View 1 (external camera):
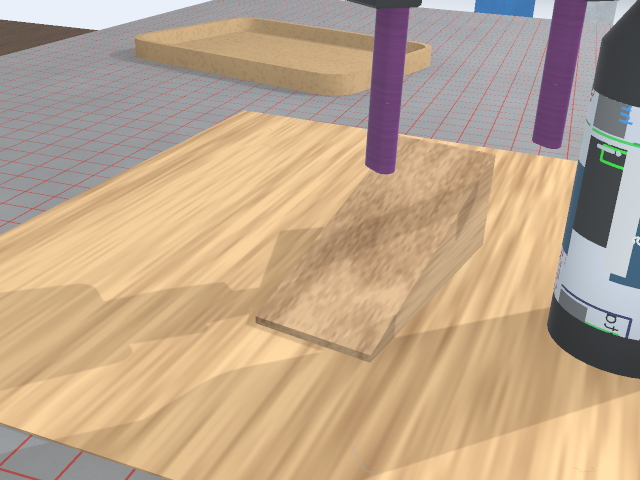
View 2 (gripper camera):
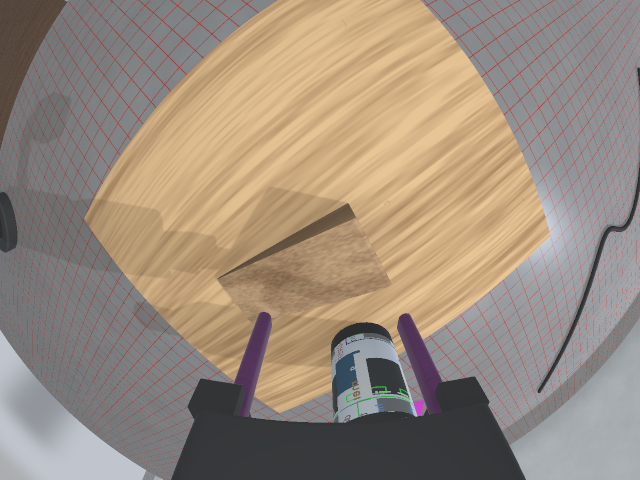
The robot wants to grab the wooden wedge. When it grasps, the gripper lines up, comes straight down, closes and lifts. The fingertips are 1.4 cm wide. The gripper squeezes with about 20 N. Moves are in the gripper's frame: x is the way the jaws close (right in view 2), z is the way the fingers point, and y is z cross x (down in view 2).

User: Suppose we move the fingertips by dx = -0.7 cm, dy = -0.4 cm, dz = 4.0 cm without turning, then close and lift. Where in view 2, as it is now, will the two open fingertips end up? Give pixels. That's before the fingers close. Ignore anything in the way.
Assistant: (270, 284) and (375, 286)

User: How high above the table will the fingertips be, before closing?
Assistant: 1.5 cm

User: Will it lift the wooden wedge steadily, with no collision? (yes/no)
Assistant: no

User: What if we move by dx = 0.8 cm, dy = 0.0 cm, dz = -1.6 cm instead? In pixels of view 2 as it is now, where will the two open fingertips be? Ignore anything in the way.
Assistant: (281, 338) and (417, 337)

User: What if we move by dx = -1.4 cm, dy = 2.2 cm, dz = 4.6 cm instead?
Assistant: (266, 309) and (362, 311)

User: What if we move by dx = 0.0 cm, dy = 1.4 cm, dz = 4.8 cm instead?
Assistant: (283, 299) and (379, 301)

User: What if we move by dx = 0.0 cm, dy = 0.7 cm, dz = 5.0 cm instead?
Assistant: (283, 290) and (380, 292)
